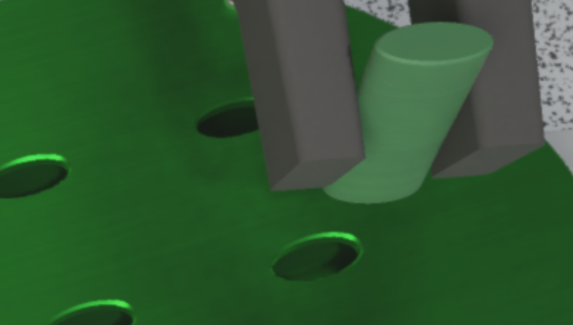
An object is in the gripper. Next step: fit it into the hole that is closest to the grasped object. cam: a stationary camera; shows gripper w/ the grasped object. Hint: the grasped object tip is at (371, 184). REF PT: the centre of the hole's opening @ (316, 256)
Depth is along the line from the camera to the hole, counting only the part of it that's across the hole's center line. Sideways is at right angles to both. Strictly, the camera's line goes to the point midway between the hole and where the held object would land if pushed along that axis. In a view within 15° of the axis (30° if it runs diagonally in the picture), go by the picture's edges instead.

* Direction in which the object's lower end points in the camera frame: [0.02, 0.51, 0.86]
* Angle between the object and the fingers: 68.7 degrees
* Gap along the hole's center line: 24.7 mm
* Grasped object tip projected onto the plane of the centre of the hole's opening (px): (342, 267)

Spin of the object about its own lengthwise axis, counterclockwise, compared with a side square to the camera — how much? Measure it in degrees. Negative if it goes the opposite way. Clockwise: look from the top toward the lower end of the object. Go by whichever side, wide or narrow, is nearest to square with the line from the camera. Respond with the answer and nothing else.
32.4

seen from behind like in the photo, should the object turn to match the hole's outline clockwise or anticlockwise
anticlockwise

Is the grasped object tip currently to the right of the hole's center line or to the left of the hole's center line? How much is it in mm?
Right, 4.8 mm

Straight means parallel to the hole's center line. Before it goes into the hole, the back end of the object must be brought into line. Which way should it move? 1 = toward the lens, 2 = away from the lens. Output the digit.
2

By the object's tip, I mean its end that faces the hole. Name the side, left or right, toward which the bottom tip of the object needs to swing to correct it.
right

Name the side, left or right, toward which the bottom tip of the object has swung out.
left
